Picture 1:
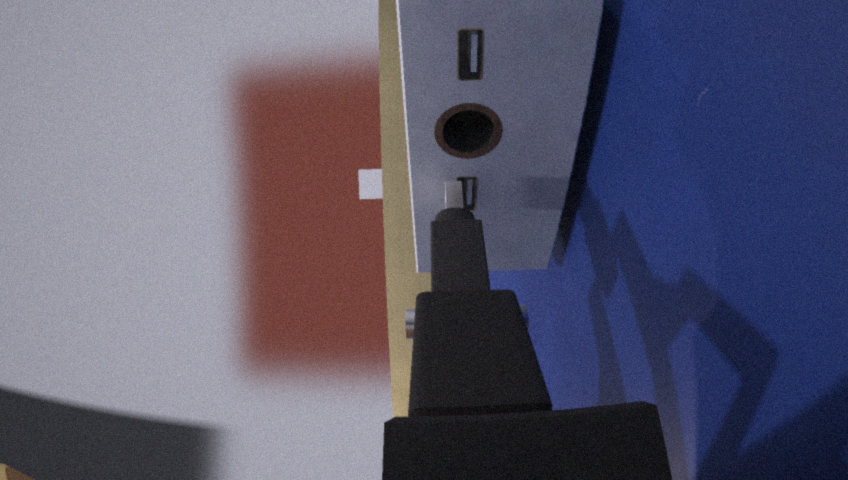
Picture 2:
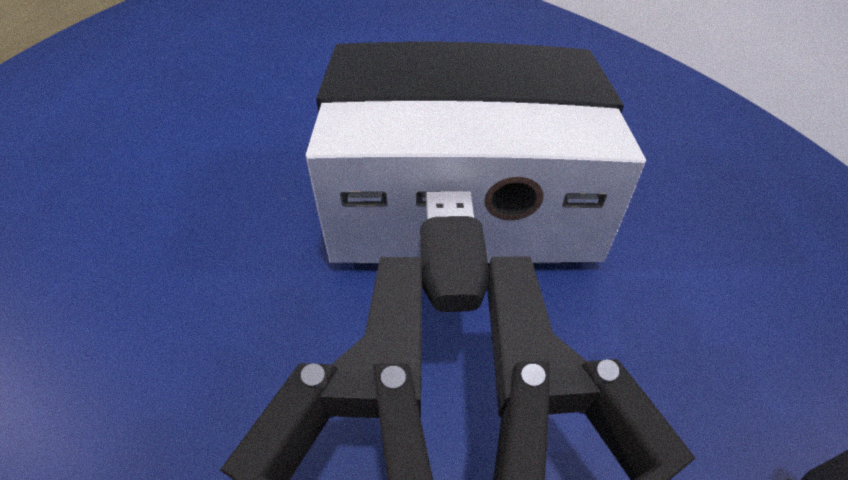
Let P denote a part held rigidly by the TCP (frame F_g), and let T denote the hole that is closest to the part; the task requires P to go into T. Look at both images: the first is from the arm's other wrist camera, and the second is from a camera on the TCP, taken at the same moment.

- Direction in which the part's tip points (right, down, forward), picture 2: [-0.02, -0.74, 0.67]
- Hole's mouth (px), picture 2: [439, 198]
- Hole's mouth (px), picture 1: [466, 194]
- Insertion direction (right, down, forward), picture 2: [0.00, -0.75, 0.66]

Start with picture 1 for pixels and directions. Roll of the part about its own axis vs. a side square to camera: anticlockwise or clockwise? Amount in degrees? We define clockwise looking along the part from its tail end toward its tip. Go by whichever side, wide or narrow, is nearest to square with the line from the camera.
Clockwise, 3 degrees
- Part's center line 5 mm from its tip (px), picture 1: [453, 209]

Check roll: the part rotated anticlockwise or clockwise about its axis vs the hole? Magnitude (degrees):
0 degrees

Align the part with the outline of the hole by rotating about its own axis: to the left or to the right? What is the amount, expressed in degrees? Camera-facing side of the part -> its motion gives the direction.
0 degrees
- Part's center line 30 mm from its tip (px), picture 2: [456, 285]
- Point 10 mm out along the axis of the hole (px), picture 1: [468, 219]

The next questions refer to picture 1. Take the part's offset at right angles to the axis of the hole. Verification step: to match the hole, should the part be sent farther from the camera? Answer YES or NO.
YES
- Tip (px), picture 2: [448, 197]

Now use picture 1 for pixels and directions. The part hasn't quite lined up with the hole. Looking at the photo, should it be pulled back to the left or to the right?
It should be pulled back to the right.

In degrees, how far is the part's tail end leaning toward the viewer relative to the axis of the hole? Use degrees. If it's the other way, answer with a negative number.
+1
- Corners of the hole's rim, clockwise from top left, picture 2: [416, 192], [462, 192], [461, 205], [417, 205]
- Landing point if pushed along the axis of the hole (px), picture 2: [447, 188]
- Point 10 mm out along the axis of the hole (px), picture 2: [440, 224]
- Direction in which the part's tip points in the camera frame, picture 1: [0.01, -0.73, 0.68]
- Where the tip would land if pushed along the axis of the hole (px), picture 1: [452, 188]
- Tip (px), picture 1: [453, 197]
